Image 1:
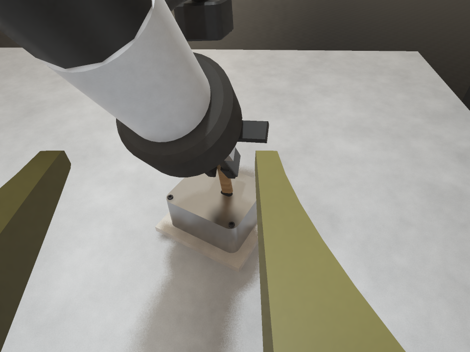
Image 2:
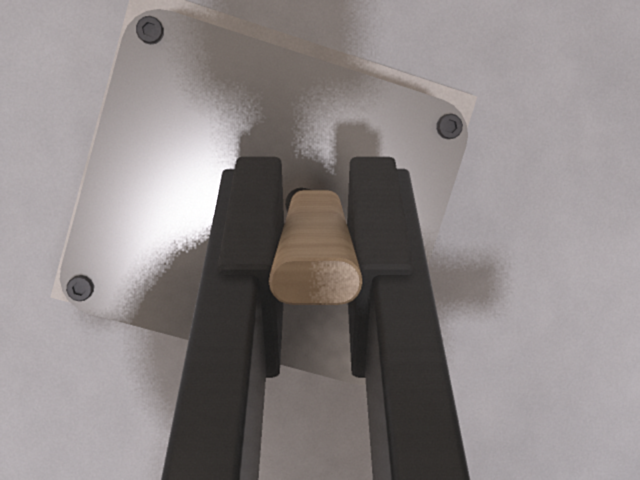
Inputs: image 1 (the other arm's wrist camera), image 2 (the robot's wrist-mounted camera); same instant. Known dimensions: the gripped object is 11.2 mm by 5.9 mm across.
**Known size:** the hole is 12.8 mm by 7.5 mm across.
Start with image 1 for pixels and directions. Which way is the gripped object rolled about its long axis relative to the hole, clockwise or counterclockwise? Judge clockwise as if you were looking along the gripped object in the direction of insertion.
Counterclockwise

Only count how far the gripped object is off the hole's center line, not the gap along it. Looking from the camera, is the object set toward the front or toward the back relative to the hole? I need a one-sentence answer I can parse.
It is set toward the back.

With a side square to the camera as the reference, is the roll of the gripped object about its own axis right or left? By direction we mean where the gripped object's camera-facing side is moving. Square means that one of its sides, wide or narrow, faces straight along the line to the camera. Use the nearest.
Left

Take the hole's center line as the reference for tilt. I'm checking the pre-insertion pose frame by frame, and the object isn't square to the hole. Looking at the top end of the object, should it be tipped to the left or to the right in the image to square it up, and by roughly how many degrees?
To the right, about 6°

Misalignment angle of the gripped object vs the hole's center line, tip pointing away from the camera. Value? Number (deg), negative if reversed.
2

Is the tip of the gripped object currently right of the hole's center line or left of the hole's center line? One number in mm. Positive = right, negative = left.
0.9
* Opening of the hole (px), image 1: [226, 192]
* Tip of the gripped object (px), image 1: [227, 191]
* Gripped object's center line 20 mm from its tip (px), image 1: [224, 177]
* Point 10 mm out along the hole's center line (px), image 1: [226, 185]
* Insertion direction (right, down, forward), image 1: [0.02, 0.74, 0.68]
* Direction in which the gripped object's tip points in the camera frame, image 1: [0.12, 0.70, 0.70]
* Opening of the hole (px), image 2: [312, 207]
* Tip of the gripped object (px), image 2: [315, 203]
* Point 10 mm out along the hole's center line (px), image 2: [315, 210]
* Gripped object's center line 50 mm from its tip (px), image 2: [315, 248]
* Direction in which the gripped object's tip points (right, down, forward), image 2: [0.00, -0.18, 0.98]
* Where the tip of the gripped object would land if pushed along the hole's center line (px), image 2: [315, 202]
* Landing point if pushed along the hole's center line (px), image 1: [227, 192]

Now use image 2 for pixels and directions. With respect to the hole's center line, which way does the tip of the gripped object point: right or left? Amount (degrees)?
Right, 5 deg
